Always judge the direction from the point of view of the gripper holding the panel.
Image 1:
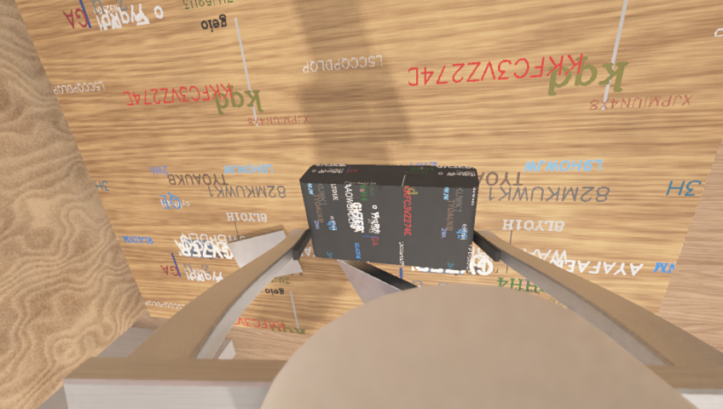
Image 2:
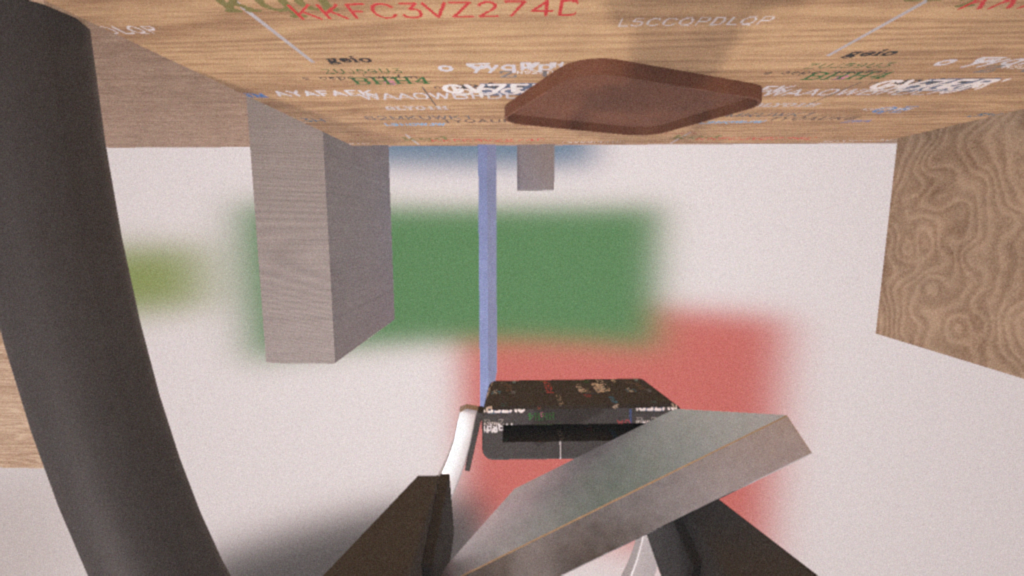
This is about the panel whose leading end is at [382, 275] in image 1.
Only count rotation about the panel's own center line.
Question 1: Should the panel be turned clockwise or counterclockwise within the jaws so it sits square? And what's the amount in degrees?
Clockwise, 25°
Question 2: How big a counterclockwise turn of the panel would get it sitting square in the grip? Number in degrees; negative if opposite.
-25
